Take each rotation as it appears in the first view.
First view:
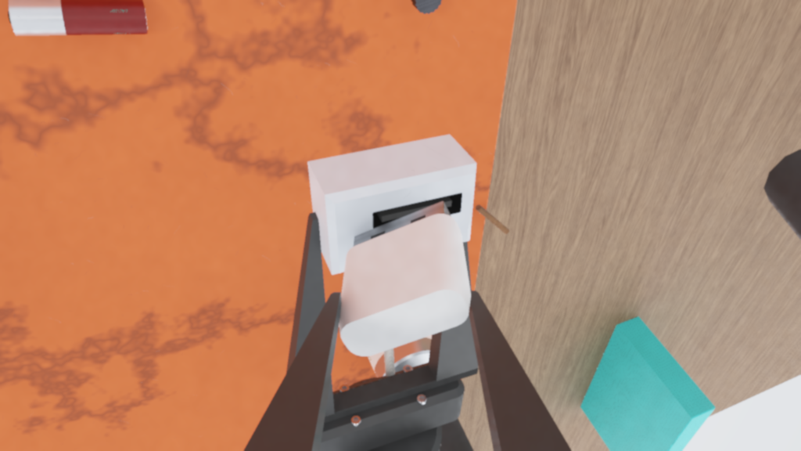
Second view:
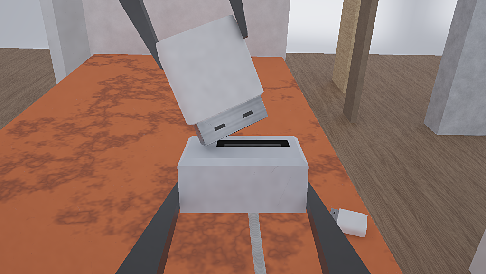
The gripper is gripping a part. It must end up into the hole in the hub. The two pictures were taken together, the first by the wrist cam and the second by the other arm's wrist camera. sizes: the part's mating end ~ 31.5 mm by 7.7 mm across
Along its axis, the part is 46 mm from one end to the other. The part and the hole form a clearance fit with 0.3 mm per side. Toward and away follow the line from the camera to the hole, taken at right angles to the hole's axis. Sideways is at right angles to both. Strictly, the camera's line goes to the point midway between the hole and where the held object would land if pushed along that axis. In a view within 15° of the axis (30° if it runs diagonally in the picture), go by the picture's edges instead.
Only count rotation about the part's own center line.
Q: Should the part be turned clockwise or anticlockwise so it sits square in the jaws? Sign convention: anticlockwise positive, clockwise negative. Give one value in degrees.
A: -24.3
